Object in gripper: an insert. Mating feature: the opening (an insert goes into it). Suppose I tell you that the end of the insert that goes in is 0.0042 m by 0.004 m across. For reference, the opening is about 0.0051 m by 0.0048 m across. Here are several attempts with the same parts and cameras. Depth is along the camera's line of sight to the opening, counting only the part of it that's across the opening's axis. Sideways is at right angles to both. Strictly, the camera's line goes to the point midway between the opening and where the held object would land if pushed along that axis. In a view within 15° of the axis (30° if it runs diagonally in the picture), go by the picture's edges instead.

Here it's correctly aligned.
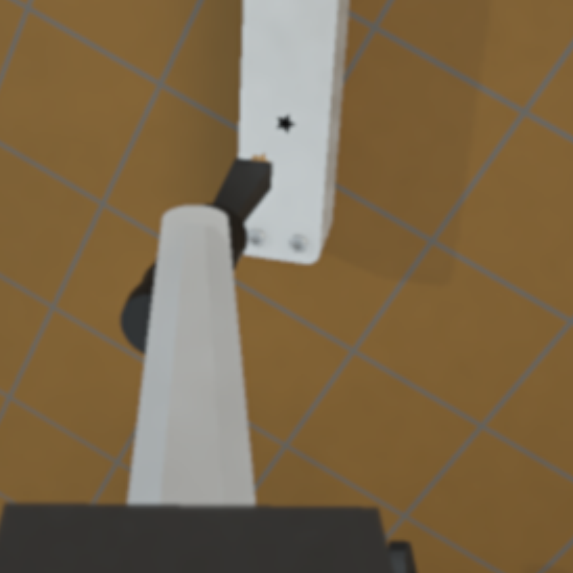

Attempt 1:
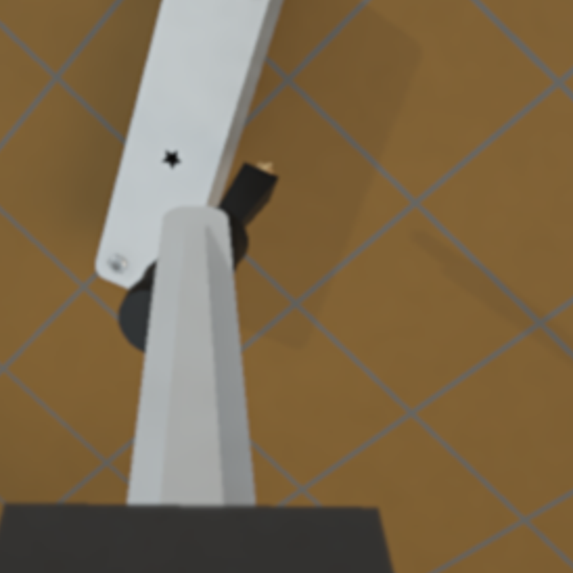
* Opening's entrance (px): [171, 159]
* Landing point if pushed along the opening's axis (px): [267, 166]

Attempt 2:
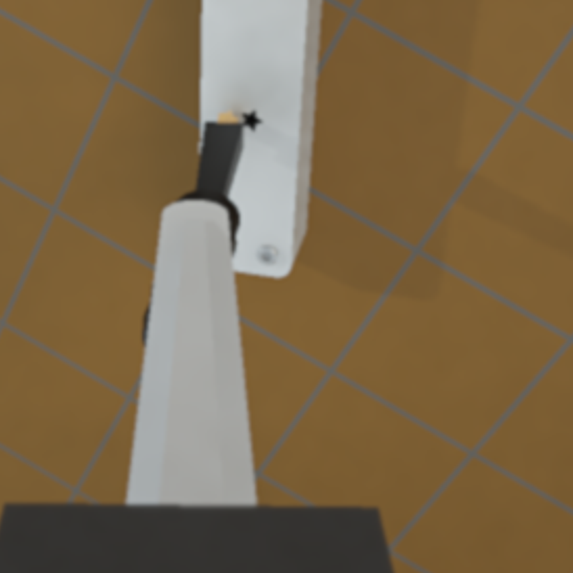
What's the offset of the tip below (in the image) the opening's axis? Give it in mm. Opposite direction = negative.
-0.2
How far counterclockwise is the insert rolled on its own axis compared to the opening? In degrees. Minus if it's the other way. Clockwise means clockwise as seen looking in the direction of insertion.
0
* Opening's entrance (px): [251, 120]
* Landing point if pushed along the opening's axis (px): [228, 117]

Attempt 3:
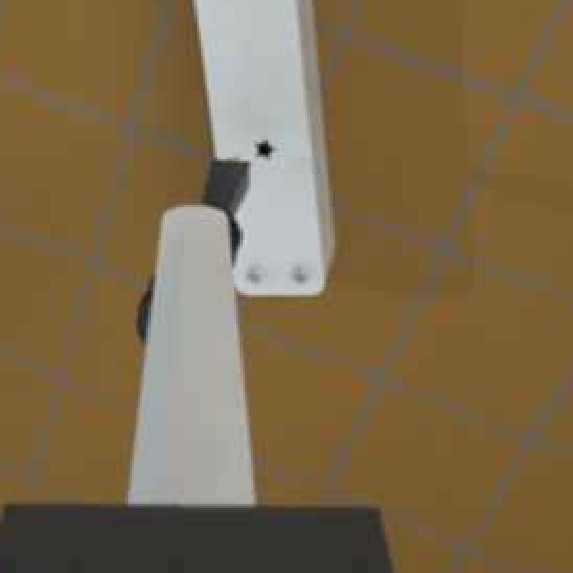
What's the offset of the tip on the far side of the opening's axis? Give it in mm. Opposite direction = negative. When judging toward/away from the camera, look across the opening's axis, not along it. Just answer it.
2.5
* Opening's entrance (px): [264, 149]
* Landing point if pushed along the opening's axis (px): [242, 149]

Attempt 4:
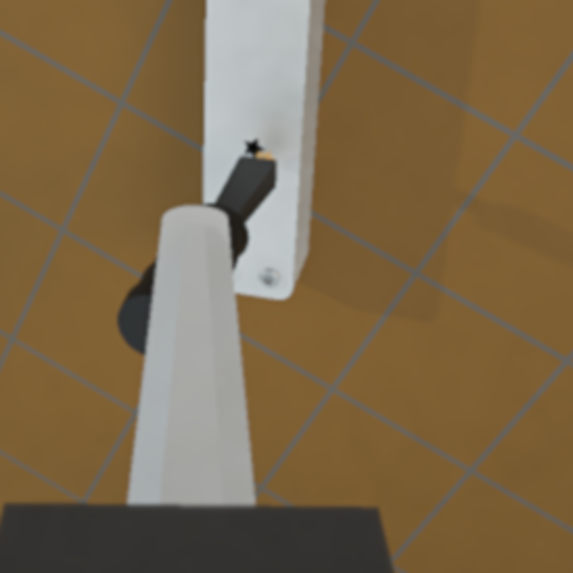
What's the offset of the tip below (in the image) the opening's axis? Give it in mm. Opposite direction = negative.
0.9
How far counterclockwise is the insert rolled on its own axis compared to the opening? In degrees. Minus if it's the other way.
0
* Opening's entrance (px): [253, 148]
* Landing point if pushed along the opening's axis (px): [269, 153]

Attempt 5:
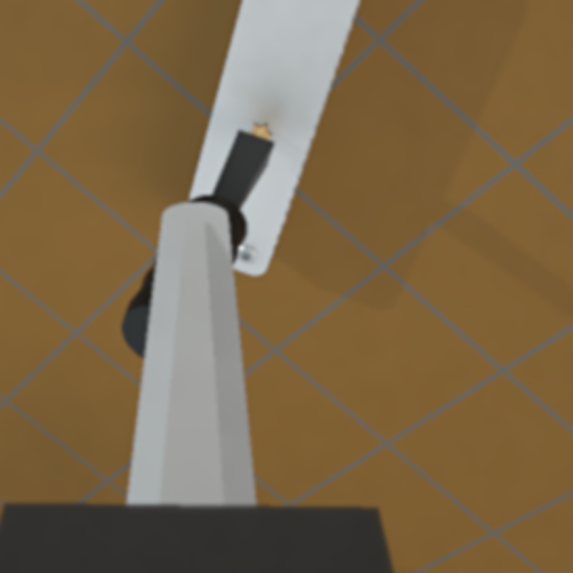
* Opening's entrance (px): [261, 131]
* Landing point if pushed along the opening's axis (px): [261, 131]

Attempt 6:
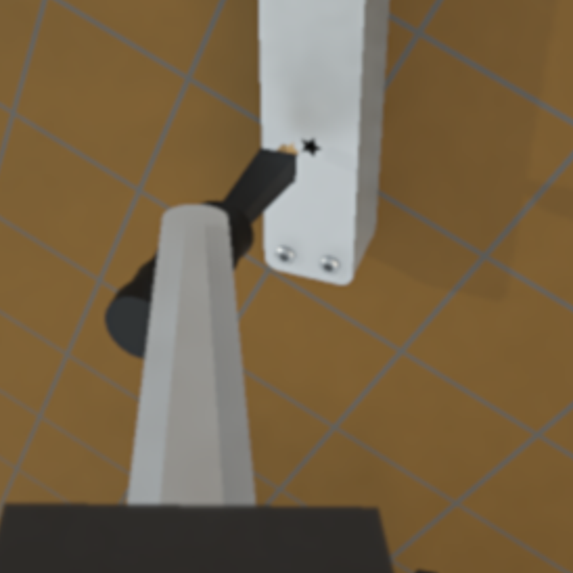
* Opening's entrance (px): [310, 147]
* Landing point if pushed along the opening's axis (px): [297, 139]

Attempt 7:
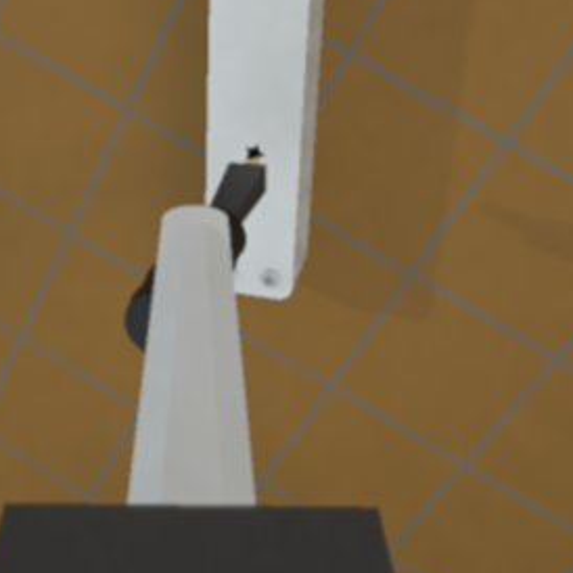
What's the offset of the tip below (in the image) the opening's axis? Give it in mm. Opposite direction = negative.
-1.6
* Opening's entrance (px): [254, 154]
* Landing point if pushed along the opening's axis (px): [265, 148]
